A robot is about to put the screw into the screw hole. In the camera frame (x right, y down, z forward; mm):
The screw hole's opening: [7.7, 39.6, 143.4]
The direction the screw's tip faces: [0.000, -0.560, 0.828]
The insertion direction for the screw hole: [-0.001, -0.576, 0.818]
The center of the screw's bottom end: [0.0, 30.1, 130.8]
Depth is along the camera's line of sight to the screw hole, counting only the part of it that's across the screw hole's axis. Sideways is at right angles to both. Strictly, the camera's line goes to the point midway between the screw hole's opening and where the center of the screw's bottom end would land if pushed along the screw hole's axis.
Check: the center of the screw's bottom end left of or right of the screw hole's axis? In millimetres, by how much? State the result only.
7 mm left
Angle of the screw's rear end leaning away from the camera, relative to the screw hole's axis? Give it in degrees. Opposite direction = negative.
-1.1
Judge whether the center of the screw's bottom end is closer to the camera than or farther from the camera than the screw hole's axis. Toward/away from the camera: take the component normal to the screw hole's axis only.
closer
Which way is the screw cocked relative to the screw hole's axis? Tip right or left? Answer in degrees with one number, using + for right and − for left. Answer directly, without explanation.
0.0
